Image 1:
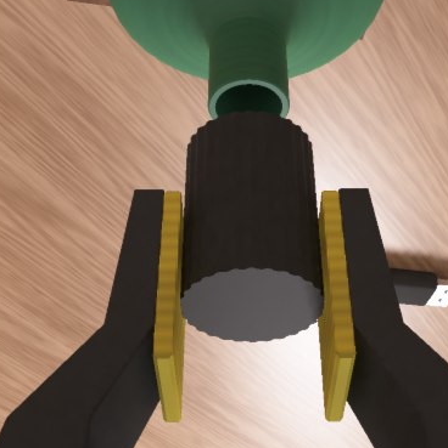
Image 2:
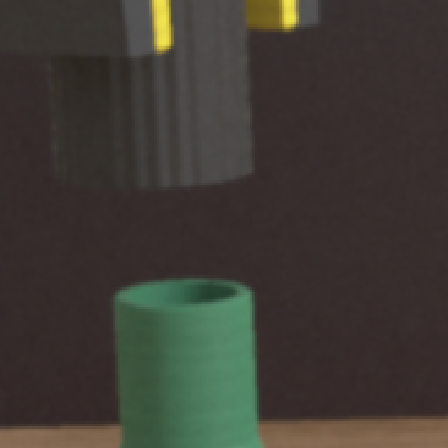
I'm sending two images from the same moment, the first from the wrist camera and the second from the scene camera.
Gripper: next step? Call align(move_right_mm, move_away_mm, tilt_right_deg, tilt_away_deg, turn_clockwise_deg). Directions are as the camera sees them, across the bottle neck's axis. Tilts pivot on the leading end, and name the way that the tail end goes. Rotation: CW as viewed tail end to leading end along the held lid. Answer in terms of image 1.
align(0.0, 2.6, 0, 0, 0)
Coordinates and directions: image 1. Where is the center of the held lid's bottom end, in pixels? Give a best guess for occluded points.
(249, 153)
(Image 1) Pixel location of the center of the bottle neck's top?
(248, 107)
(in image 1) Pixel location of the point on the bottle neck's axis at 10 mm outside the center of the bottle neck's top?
(249, 154)
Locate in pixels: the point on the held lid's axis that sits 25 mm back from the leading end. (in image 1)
(252, 299)
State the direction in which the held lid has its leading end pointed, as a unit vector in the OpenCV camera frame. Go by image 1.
[0.00, -0.75, 0.67]
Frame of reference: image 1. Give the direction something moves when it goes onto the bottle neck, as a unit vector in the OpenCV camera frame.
[0.00, -0.75, 0.67]
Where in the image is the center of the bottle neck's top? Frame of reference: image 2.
(182, 293)
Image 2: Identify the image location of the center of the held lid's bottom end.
(154, 172)
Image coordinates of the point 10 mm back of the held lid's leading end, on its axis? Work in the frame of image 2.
(149, 71)
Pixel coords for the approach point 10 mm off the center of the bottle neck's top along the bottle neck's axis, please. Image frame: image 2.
(177, 194)
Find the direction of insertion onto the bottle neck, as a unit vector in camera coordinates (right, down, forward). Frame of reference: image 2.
[0.00, 0.97, 0.23]
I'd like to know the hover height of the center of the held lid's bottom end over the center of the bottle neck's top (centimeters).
1.20 cm
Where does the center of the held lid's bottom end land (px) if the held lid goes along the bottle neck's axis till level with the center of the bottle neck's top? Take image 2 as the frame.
(160, 291)
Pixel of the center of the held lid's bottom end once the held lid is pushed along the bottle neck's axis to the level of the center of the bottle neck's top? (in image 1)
(248, 96)
